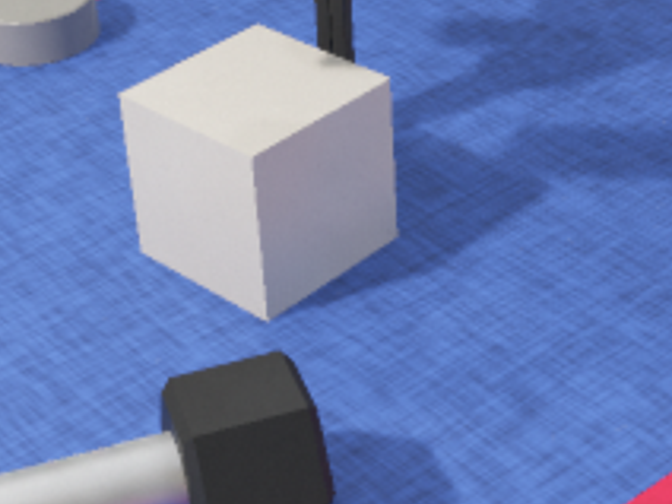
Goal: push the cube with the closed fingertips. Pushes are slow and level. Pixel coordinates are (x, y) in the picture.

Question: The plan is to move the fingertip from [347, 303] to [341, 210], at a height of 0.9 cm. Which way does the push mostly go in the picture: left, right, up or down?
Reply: up

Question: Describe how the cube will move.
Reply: It slides, and turns counterclockwise by about 30° (seen from above).
